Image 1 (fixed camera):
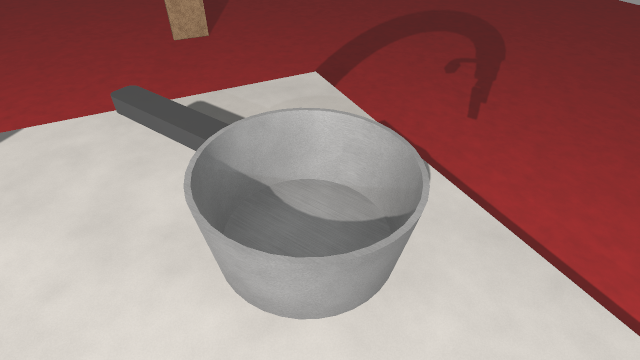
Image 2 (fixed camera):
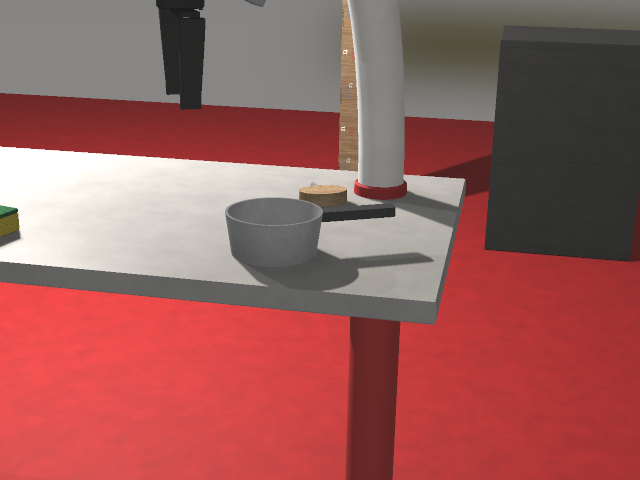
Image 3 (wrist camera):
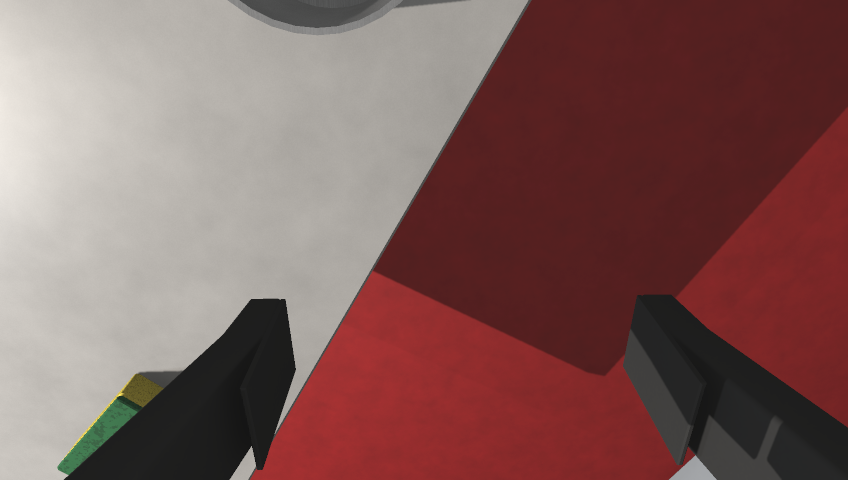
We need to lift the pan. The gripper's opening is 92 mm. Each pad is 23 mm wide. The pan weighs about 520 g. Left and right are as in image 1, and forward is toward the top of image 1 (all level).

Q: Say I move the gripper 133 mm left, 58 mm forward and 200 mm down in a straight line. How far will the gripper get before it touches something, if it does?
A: All the way
